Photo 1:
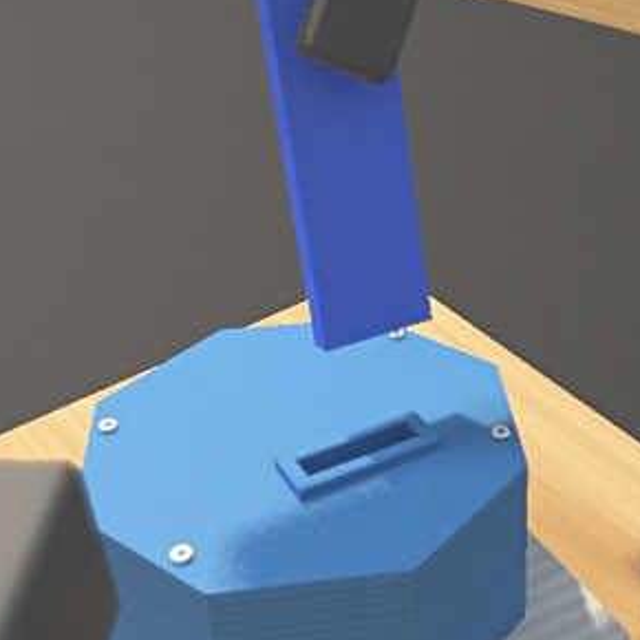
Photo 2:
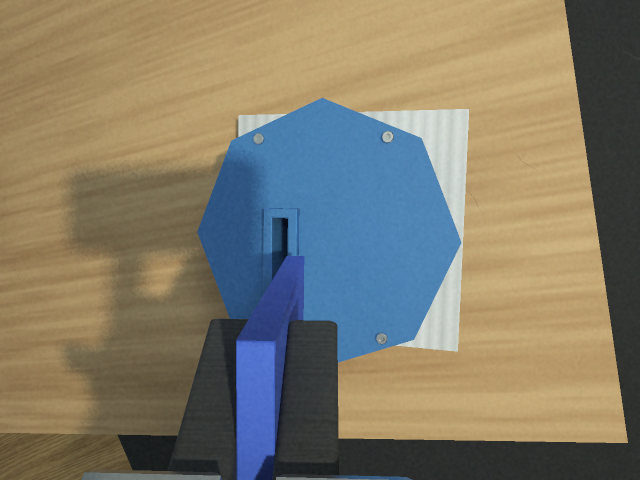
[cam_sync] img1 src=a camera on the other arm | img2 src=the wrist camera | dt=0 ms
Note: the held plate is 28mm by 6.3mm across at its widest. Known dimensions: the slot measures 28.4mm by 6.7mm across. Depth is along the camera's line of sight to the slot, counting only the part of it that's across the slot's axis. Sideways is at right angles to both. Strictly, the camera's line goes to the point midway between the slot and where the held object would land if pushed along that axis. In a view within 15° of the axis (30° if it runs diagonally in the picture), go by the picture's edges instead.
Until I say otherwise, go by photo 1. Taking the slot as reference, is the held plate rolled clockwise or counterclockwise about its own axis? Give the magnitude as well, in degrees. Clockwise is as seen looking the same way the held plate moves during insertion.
0°
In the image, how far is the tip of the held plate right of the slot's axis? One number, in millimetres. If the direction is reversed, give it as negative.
5
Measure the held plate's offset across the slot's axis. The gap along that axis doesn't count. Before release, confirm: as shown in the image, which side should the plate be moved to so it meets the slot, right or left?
Left
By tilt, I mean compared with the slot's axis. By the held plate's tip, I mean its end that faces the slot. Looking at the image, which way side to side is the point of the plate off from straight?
Right
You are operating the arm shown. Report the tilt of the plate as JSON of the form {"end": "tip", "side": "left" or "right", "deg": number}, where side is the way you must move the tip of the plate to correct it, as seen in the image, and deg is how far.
{"end": "tip", "side": "left", "deg": 5}
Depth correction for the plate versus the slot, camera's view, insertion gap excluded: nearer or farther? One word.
nearer
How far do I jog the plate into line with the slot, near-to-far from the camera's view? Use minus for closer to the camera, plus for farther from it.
-17 mm
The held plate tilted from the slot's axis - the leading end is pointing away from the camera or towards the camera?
towards
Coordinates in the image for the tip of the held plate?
[374, 332]
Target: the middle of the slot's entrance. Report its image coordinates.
[358, 446]
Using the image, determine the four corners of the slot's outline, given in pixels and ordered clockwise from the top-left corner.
[296, 459], [405, 420], [419, 434], [308, 475]
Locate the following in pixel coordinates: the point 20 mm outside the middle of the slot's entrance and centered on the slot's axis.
[353, 374]
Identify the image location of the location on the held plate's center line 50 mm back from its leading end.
[342, 124]
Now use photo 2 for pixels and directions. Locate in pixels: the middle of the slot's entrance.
[279, 252]
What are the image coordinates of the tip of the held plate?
[295, 294]
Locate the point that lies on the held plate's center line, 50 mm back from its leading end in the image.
[281, 337]
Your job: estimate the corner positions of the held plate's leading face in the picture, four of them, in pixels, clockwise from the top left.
[286, 255], [304, 256], [303, 332], [286, 331]
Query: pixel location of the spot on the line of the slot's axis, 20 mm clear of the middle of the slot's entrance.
[260, 259]
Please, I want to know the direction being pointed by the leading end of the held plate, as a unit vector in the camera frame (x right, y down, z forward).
[0.02, -0.11, 0.99]
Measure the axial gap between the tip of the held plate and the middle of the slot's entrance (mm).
20 mm
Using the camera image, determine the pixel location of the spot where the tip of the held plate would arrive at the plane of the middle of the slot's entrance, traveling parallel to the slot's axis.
[310, 284]
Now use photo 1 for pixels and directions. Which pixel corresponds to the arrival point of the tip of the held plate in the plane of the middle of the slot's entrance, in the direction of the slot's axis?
[378, 402]
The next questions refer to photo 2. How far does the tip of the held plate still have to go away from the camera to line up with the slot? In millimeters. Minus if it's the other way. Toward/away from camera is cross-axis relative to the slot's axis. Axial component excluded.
6
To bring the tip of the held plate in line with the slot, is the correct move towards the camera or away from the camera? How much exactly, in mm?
away, 6 mm
